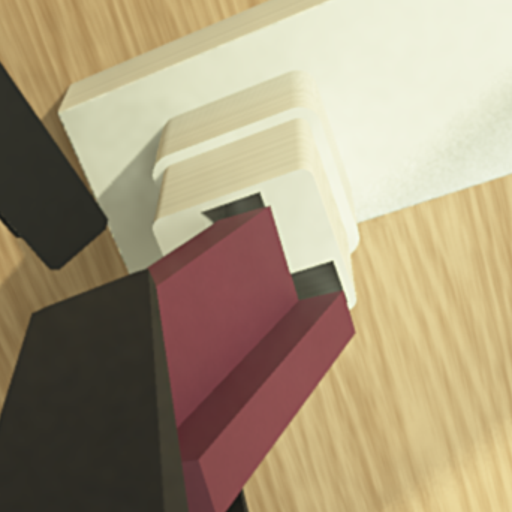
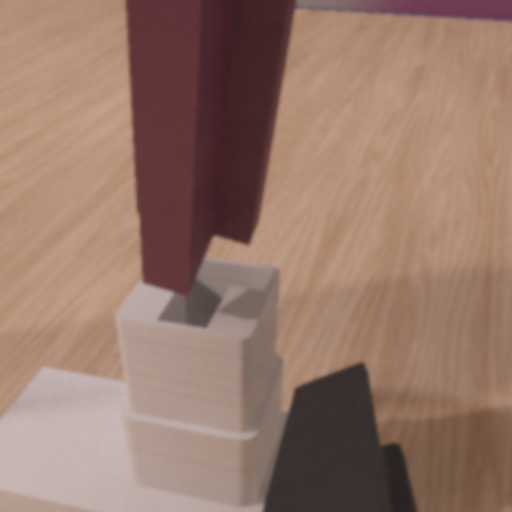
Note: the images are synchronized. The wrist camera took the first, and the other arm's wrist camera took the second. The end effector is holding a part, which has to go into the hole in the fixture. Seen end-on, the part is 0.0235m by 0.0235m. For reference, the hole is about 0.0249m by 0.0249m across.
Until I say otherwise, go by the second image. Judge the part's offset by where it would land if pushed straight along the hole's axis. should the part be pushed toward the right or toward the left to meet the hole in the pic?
toward the right
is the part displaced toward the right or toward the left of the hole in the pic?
toward the left
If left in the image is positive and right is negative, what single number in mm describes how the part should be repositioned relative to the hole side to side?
-2.7 mm
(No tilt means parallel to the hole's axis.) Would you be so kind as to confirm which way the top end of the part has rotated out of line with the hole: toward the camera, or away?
Toward
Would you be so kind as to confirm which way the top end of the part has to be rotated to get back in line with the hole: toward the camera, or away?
Away
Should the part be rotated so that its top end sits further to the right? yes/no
no
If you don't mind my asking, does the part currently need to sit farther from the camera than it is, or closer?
farther
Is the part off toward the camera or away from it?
toward
